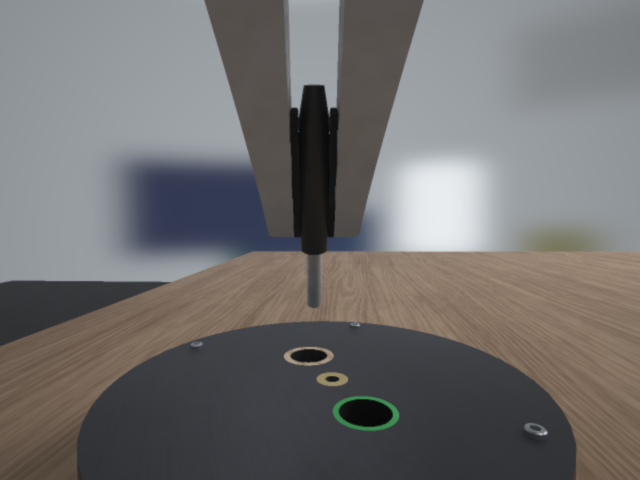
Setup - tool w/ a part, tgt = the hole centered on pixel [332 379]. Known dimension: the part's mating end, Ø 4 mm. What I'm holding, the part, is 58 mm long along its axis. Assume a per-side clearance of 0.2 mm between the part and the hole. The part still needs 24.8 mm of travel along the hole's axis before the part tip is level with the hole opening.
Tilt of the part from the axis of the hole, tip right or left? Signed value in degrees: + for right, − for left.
-1
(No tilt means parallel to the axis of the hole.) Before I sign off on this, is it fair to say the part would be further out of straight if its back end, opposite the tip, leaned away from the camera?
No
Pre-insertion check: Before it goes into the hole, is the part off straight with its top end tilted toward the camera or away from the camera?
Its top end is tilted 22° toward the camera.
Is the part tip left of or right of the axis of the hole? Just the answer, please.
Left
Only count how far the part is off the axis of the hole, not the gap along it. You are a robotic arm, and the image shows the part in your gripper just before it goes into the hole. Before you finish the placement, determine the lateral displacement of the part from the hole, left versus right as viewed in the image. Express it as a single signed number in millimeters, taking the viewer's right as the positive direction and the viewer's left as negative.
-5.3 mm
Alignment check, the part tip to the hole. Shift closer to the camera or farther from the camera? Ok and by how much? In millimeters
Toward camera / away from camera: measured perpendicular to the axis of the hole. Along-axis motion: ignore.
Farther, 7.4 mm
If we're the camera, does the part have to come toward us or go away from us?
away from us
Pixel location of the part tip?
x=314, y=305
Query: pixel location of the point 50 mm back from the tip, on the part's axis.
x=314, y=124
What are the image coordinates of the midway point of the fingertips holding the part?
x=314, y=233
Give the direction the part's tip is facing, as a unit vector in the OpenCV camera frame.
[0.00, 0.91, 0.42]
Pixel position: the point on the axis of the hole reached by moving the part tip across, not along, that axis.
x=331, y=299
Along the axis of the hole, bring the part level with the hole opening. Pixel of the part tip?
x=314, y=390
